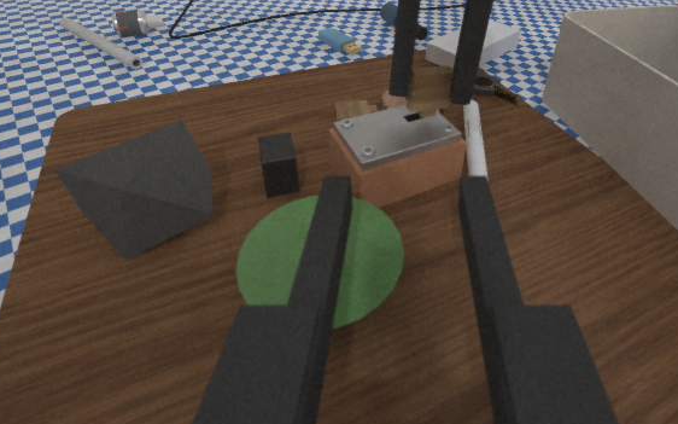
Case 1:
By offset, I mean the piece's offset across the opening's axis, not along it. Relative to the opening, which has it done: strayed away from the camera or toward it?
toward
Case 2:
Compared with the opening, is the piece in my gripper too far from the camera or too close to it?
It's too close to the camera.
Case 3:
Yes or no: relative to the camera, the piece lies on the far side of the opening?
No
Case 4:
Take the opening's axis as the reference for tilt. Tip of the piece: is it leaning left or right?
Left.
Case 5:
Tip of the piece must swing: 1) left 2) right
2
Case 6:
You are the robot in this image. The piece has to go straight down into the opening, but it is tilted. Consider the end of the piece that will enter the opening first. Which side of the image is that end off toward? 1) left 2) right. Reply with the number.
1
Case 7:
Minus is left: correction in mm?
-7 mm
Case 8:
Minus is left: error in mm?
7 mm
